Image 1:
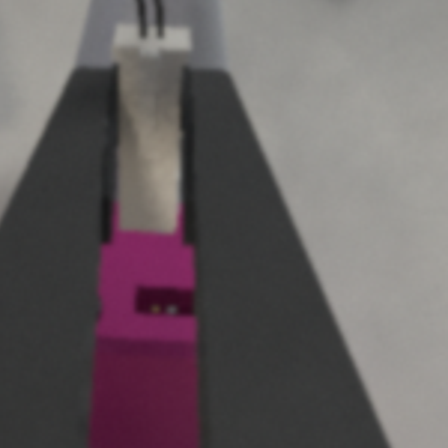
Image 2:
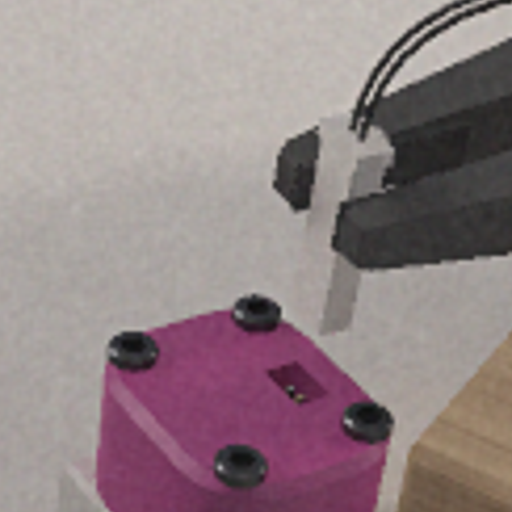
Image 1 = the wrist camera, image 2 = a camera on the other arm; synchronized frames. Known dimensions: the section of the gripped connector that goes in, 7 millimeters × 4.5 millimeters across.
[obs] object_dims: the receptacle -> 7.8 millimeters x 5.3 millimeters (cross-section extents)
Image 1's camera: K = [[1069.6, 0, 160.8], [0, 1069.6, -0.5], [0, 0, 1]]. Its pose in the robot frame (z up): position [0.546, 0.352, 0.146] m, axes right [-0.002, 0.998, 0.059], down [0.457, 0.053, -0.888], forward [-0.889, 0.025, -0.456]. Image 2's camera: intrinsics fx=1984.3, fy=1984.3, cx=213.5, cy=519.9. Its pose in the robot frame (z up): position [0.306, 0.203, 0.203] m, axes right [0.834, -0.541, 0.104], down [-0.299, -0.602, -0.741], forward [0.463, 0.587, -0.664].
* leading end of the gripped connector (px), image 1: (148, 221)
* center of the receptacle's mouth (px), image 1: (164, 300)
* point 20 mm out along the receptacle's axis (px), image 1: (174, 177)
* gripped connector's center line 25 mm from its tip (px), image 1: (151, 49)
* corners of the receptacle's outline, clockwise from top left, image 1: (135, 285), (193, 288), (194, 316), (134, 314)
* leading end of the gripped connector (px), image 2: (319, 317)
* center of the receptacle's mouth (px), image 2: (297, 383)
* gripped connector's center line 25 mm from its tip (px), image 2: (354, 147)
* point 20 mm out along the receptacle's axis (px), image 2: (318, 254)
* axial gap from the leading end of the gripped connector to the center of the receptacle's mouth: 12.5 mm
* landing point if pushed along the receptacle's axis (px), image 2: (306, 396)
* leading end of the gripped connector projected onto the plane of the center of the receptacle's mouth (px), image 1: (143, 296)
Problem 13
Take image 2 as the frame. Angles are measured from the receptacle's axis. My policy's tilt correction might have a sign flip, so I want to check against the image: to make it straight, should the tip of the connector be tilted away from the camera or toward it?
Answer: The tip should be tilted toward the camera.
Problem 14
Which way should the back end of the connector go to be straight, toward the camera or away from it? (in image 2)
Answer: Away from the camera, by 2°.
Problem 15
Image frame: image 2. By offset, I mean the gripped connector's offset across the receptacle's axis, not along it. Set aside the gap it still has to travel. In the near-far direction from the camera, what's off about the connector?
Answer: It's too near the camera.
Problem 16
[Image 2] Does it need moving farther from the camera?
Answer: Yes.
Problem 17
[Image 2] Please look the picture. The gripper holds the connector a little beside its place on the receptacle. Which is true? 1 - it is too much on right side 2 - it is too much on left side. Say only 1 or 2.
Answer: 1
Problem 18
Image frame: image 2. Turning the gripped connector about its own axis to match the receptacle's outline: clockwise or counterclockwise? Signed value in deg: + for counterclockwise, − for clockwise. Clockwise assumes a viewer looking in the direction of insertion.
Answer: 5
